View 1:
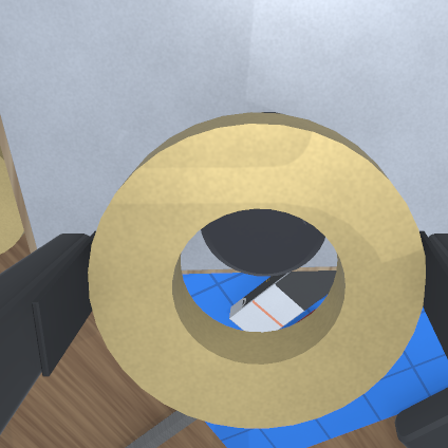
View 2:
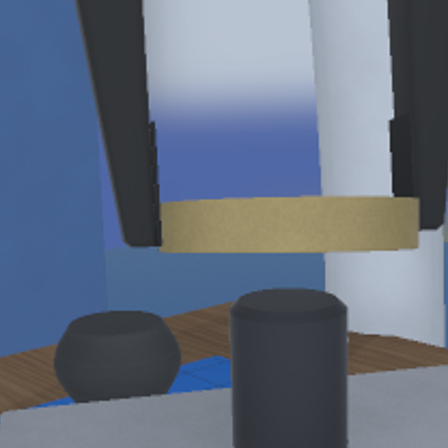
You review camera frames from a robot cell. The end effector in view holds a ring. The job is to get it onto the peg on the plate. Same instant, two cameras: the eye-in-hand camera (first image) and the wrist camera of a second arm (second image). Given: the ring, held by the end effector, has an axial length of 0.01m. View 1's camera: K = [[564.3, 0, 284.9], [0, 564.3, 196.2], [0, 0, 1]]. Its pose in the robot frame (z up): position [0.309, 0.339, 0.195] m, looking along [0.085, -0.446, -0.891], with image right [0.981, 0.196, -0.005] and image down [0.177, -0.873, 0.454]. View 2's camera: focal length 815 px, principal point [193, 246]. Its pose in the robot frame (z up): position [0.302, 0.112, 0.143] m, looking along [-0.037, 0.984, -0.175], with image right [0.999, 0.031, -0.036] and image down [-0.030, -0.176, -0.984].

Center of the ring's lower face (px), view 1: [259, 263]
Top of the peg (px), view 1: [263, 228]
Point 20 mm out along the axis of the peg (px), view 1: [258, 289]
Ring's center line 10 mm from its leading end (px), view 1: [259, 289]
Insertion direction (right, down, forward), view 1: [0.00, -0.45, 0.89]
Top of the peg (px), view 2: [287, 299]
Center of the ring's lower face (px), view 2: [286, 249]
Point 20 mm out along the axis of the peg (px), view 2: [286, 208]
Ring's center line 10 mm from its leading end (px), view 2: [286, 203]
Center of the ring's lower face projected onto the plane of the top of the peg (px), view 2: [287, 300]
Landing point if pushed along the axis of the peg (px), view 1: [262, 231]
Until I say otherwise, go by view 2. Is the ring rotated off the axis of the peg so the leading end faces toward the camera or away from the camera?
Toward
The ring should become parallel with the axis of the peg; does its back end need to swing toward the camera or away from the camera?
Toward
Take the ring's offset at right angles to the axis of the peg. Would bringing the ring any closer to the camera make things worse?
Yes
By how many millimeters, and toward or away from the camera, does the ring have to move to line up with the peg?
0.8 mm away from the camera.
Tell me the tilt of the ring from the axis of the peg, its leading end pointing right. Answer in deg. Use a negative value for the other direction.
0
